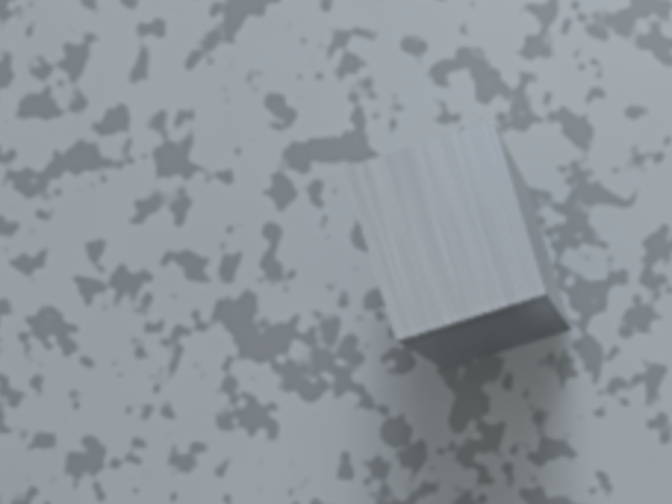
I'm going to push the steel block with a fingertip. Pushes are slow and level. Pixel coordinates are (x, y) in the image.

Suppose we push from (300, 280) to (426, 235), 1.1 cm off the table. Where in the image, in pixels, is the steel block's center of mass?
(466, 255)

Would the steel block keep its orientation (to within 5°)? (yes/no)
no
